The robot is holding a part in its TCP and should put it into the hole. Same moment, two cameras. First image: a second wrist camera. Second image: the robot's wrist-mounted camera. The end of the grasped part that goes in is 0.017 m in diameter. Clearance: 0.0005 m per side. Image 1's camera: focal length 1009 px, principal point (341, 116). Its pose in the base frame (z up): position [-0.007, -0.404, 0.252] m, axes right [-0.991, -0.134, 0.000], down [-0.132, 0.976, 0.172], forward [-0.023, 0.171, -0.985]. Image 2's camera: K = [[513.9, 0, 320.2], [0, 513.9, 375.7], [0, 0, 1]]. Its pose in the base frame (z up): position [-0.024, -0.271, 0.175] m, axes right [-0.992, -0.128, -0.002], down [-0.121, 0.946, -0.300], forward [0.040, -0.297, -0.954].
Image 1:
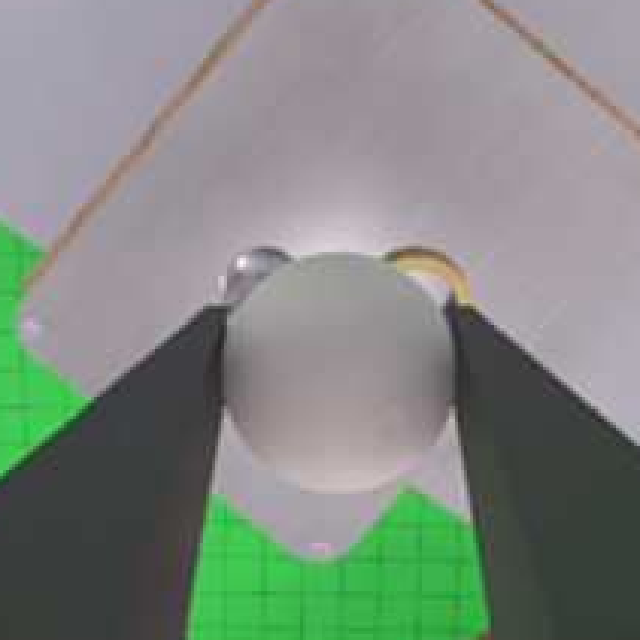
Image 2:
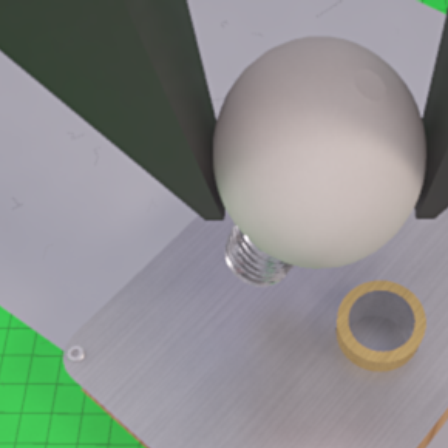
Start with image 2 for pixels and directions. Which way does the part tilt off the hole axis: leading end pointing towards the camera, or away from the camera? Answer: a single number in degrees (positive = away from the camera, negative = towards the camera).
2

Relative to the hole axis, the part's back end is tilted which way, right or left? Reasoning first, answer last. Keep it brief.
Leading end at (256, 256)
50 mm back along its center line: (346, 120)
If it were straight, that would be at (218, 89)
The difference has a component of 126.9 px right
At about 6.3 px/mm, that's 126.9 / 6.3 = 20.1 mm
Its back end leans asin(20.1 / 50) = 24° that way, so its leading end points left
Answer: right

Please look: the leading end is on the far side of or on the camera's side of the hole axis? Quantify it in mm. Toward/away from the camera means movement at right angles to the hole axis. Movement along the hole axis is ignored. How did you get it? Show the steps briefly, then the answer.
Image 2: leading end at (256, 256), hole at (381, 320)
Image 1: leading end at (259, 284), hole at (416, 311)
Let g be the gap along the axis, d the offset away from image 2's camera, and s the offset to the right in image 2
s ≈ -32.2 mm
In image 2 it looks 7.3 mm out along the axis: 0.41 g + 0.87 d + 0.25 s = 7.3
In image 1 it looks -10.8 mm out along the axis: 0.36 g - 0.91 d + 0.19 s = -10.8
Solving: g = 14.4 mm, d = 10.8 mm
Answer: far side, 10.8 mm

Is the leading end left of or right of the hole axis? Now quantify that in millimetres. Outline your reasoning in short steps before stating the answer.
Leading end at (256, 256), hole at (381, 320)
Gap along the axis ≈ 14.5 mm
Pushed straight in, it lands at (263, 284)
Its miss has a component of 118.3 px left
Scale that way ≈ 3.68 px/mm
Offset = 118.3 / 3.68 = 32.1 mm
Answer: left, 32.1 mm
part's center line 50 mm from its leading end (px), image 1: (368, 399)
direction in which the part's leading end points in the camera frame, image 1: [-0.40, -0.20, 0.89]
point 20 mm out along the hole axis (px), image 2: (391, 285)
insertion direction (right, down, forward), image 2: [0.00, 0.30, 0.95]
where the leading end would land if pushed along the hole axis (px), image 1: (265, 261)

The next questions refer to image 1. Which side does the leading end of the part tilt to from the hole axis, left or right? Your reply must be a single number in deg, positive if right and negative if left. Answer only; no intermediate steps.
-24
